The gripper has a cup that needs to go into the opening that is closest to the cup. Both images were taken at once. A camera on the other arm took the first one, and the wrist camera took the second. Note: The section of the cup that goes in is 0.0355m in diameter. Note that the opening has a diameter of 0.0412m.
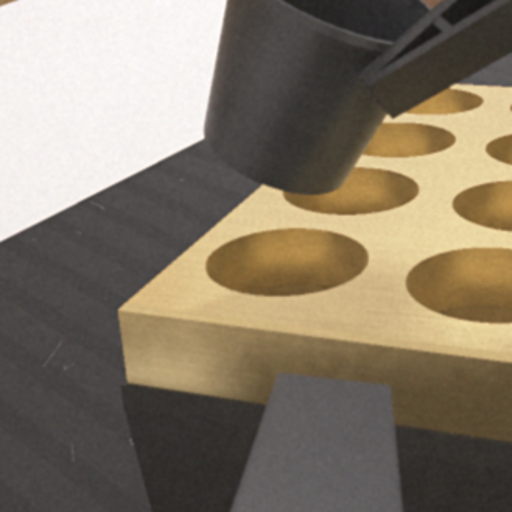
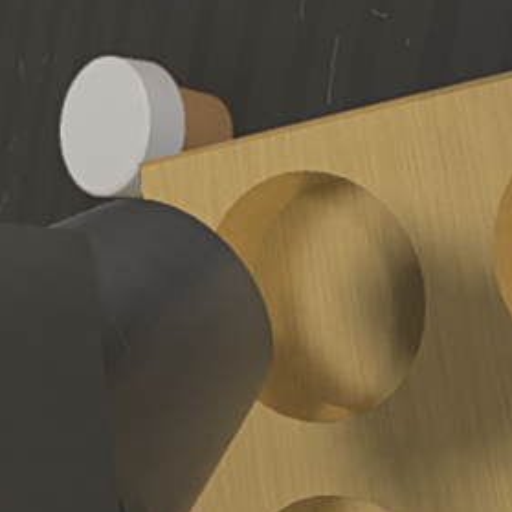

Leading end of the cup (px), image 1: [276, 149]
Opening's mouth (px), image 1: [287, 259]
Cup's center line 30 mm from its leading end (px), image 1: [320, 36]
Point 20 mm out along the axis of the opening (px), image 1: [283, 184]
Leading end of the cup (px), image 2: [162, 310]
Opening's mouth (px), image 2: [304, 293]
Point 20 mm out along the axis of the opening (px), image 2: [237, 296]
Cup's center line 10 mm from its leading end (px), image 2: [123, 343]
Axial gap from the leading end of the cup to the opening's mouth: 30.9 mm
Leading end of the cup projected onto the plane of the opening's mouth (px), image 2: [274, 304]
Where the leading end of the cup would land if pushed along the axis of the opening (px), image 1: [283, 269]

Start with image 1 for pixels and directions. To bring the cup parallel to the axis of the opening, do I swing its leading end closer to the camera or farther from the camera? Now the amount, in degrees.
Closer, 12°

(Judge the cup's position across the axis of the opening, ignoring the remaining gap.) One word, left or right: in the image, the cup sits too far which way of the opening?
left

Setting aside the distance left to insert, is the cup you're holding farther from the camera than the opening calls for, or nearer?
Nearer

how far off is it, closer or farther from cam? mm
closer, 5.9 mm

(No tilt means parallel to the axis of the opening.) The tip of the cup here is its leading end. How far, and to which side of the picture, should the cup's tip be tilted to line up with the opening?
22° to the right
